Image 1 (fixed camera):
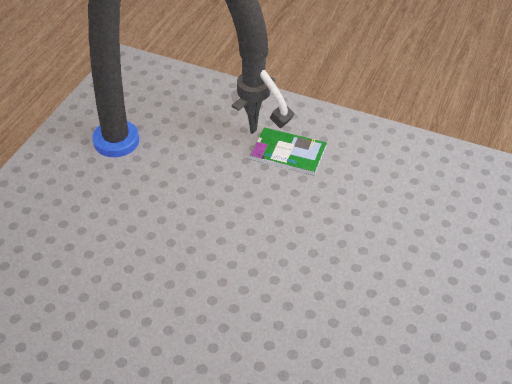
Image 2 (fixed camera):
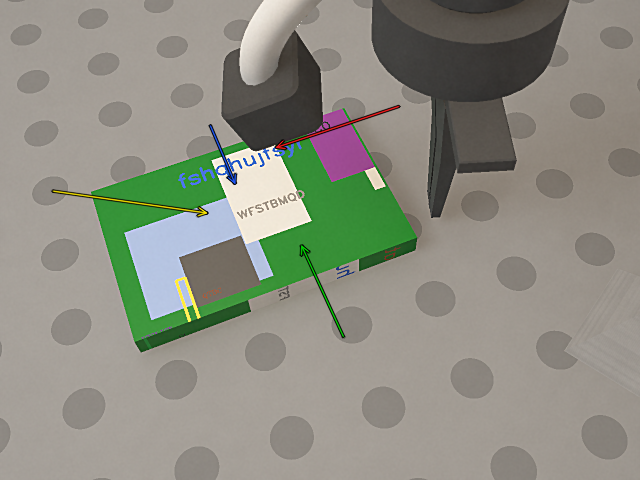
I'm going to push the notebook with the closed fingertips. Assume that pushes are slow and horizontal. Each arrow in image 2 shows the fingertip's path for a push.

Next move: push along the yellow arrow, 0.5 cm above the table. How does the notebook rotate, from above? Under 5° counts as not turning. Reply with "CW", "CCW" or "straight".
straight
